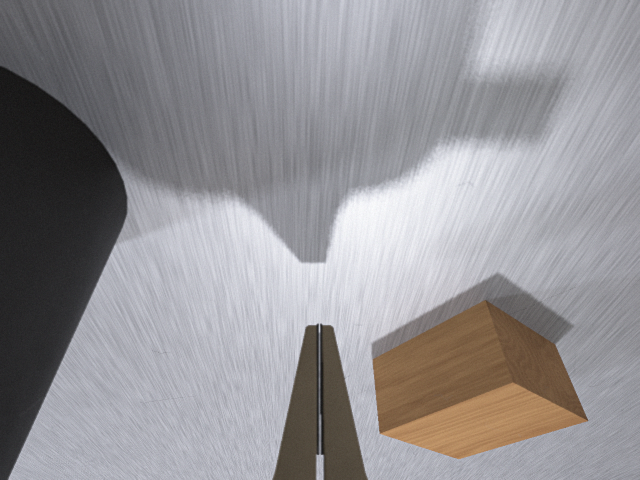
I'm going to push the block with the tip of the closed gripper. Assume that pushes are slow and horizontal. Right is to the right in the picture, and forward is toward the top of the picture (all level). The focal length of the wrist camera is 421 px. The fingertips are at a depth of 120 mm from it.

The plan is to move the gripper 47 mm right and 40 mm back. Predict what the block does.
It slides along with almost no turn.

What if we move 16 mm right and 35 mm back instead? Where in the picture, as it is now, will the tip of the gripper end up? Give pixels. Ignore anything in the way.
(366, 385)

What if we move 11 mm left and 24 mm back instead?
(285, 370)
